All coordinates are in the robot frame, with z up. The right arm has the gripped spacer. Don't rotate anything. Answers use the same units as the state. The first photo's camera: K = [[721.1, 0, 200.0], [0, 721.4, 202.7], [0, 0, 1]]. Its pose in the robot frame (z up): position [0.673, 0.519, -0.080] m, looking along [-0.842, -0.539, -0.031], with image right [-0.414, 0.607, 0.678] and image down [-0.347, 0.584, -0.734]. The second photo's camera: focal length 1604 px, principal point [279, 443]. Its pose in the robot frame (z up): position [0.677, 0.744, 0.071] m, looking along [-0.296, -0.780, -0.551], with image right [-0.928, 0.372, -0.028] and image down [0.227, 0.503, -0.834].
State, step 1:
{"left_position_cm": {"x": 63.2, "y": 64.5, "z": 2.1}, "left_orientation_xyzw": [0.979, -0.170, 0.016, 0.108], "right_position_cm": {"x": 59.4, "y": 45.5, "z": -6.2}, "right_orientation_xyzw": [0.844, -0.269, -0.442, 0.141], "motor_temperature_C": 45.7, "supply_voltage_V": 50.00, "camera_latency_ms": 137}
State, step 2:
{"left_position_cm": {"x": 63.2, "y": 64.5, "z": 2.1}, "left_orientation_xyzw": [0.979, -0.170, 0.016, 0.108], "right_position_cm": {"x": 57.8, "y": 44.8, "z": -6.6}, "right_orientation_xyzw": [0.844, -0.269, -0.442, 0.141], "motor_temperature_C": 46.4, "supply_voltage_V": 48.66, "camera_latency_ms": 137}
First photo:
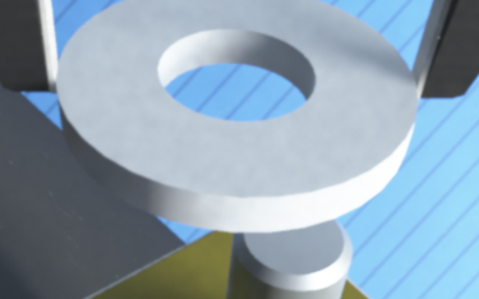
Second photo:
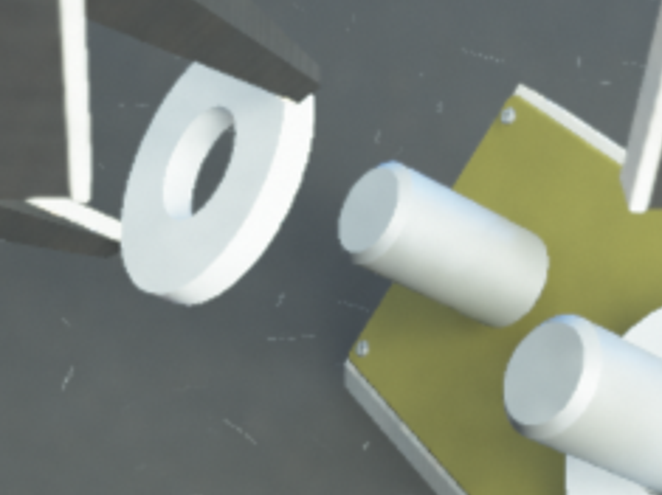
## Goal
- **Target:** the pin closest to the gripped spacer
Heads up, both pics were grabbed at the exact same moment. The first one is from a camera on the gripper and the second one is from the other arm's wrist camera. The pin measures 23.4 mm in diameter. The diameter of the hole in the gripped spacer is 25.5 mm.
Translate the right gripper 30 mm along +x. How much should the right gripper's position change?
{"x": 3.0, "y": 0.0, "z": 0.0}

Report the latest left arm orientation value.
[0.979, -0.170, 0.016, 0.108]

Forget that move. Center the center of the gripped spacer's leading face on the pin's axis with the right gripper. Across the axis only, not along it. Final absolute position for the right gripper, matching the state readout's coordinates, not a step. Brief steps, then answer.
Now at {"x": 57.8, "y": 44.8, "z": -6.6}
Move by {"x": -0.5, "y": 1.1, "z": 0.7}
x: 57.8 - 0.5 = 57.3
y: 44.8 + 1.1 = 45.9
z: -6.6 + 0.7 = -5.9
Answer: {"x": 57.3, "y": 45.9, "z": -5.9}
